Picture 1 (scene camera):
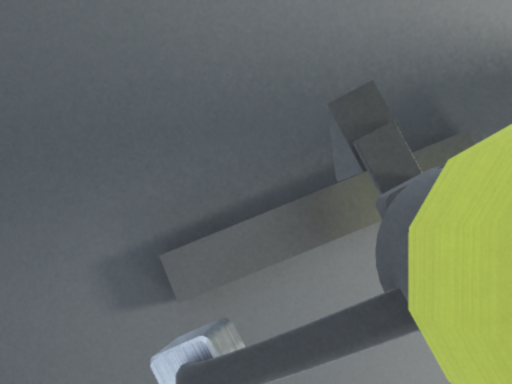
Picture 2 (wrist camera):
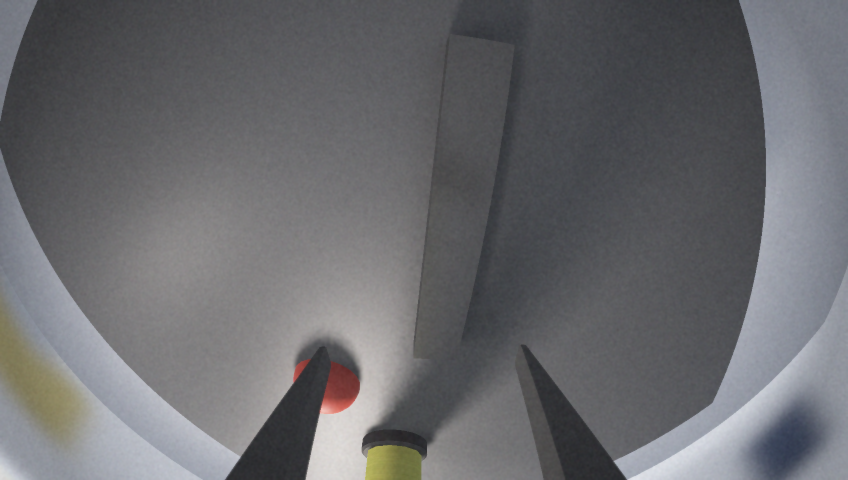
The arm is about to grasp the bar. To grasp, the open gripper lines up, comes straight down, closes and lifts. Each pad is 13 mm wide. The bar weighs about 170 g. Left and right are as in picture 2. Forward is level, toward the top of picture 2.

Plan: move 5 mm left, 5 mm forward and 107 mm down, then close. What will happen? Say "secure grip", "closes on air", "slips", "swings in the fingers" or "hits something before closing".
hits something before closing

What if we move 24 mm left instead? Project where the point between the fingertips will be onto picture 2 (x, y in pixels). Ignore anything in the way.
(365, 357)

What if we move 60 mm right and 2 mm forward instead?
(559, 345)
